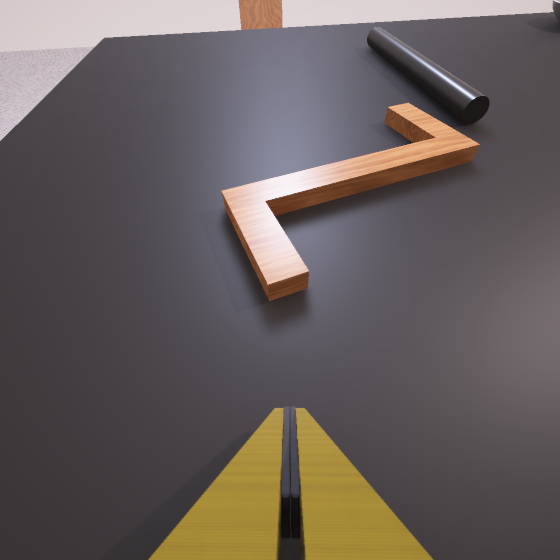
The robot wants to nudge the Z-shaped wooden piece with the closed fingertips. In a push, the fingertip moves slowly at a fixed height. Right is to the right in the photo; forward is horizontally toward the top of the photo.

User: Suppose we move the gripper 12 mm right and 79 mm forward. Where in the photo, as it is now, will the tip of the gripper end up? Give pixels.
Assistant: [311, 248]

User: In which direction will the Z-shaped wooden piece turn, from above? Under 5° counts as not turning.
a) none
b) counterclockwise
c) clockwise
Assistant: a
